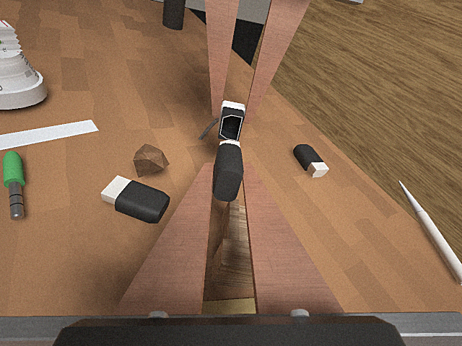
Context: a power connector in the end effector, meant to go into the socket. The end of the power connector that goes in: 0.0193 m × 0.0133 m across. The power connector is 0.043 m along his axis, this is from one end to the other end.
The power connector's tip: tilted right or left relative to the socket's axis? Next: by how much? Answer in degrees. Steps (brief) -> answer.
Tip at (227, 151)
30 mm back along its center line: (227, 174)
If it were straight, that would be at (225, 177)
The difference has a component of 1.8 px right
At about 1.64 px/mm, that's 1.8 / 1.64 = 1.1 mm
Its back end leans asin(1.1 / 30) = 2° that way, so its tip points left
Final answer: left, 2°

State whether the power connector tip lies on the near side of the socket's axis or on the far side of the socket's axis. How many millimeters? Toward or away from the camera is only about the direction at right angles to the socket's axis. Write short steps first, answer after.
Tip at (227, 151), socket at (230, 127)
Gap along the axis ≈ 25.0 mm
Pushed straight in, it lands at (228, 136)
Its miss has a component of 8.6 px to the far side
Scale that way ≈ 1.13 px/mm
Offset = 8.6 / 1.13 = 7.6 mm
Final answer: far side, 7.6 mm

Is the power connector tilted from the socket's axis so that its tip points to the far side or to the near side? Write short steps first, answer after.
Tip at (227, 151)
30 mm back along its center line: (227, 174)
If it were straight, that would be at (225, 177)
The difference has a component of 2.7 px to the near side
At about 1.3 px/mm, that's 2.7 / 1.3 = 2.1 mm
Its back end leans asin(2.1 / 30) = 4° that way, so its tip points to the far side
Final answer: far side
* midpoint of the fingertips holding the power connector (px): (227, 165)
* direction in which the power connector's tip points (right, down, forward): [-0.01, -0.53, 0.85]
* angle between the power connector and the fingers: 0°
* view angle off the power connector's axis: 27°
